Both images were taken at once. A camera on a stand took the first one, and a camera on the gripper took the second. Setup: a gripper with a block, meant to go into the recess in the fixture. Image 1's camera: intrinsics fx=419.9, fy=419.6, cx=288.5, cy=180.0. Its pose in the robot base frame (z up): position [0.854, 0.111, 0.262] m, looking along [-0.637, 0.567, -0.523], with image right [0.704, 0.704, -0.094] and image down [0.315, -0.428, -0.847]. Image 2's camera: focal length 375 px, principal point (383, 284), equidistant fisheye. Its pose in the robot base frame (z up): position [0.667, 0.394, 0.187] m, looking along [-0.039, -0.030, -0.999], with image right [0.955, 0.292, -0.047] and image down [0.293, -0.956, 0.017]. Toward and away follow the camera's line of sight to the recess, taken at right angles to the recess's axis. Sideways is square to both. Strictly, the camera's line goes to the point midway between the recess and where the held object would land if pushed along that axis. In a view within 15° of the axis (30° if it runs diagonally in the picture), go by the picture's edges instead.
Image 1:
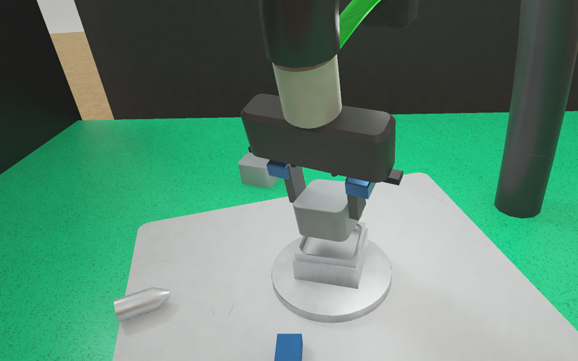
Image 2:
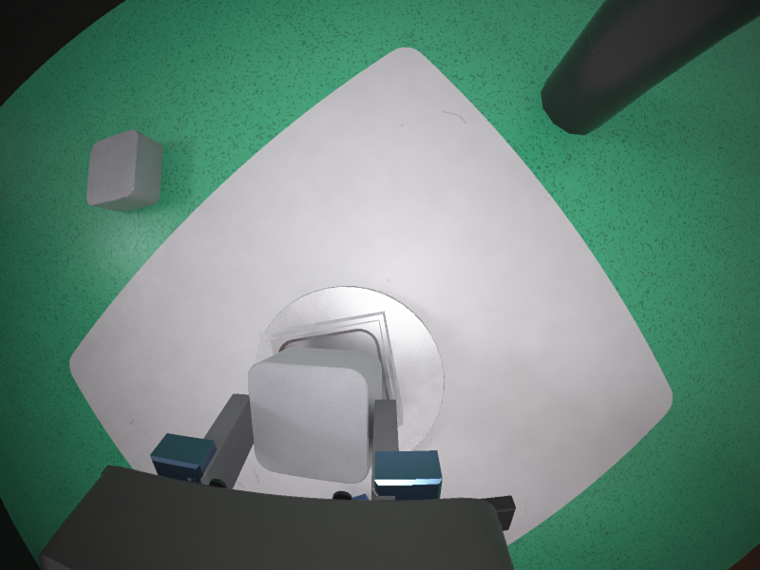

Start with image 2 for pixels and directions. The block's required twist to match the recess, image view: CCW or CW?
CCW
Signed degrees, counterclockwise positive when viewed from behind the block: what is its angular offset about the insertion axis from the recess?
-11
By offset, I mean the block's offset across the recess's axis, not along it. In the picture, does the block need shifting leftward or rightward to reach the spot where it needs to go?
It needs shifting leftward.
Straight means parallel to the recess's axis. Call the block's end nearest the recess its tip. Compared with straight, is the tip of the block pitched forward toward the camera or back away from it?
The tip is pitched forward toward the camera.
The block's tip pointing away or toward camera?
toward
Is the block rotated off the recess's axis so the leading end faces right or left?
right
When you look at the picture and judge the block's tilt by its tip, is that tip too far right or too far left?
The tip is too far right.
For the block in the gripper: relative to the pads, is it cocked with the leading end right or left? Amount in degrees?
right, 9°
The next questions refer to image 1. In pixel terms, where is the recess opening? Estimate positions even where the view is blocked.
(331, 237)
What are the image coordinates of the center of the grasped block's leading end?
(331, 223)
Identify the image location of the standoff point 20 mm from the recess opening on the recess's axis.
(330, 219)
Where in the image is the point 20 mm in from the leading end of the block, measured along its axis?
(327, 204)
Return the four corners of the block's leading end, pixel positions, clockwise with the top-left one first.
(318, 205), (364, 211), (345, 243), (297, 234)
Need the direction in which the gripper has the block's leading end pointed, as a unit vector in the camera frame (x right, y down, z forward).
[0.20, 0.85, 0.48]
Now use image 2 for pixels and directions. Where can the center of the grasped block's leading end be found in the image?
(329, 399)
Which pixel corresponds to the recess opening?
(333, 385)
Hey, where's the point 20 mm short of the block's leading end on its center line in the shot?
(315, 415)
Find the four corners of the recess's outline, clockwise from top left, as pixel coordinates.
(277, 344), (372, 329), (391, 423), (298, 434)
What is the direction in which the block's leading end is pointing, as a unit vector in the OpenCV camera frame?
[0.16, -0.03, 0.99]
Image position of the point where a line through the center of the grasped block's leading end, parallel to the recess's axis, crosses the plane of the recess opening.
(336, 388)
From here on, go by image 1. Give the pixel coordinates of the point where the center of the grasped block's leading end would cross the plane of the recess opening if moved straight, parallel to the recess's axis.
(331, 238)
